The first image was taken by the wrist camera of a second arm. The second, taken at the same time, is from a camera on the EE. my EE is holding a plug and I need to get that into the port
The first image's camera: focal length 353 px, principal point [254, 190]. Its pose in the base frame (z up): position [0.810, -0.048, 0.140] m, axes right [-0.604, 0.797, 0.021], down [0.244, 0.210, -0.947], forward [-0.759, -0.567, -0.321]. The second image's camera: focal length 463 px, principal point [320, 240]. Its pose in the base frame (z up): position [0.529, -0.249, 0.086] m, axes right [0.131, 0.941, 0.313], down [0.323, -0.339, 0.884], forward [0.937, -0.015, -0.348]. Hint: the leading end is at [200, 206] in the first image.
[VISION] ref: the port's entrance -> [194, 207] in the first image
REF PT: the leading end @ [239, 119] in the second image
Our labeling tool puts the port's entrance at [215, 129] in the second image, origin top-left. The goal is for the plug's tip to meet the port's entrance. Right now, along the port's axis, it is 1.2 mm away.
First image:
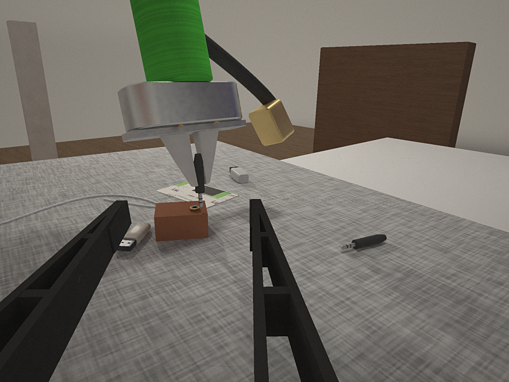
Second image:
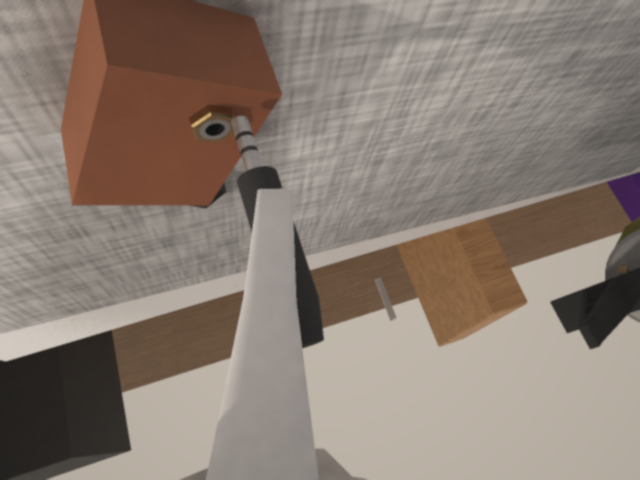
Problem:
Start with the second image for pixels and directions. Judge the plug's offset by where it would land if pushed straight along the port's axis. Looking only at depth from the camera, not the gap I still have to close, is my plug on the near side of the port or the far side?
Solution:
It's on the near side.
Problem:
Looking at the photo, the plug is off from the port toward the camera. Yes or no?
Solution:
Yes
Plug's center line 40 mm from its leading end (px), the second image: [296, 303]
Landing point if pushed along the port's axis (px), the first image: [200, 208]
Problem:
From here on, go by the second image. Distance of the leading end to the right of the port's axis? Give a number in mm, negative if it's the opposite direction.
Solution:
+5
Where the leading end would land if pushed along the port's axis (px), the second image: [237, 114]
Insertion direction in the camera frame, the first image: [-0.02, 0.95, 0.32]
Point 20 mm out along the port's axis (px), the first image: [194, 185]
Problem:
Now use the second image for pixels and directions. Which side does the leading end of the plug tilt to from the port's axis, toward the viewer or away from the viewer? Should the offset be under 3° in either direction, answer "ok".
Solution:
ok
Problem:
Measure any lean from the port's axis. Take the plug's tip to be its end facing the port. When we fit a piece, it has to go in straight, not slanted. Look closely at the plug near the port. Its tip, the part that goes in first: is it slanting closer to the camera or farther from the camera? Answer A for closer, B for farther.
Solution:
A
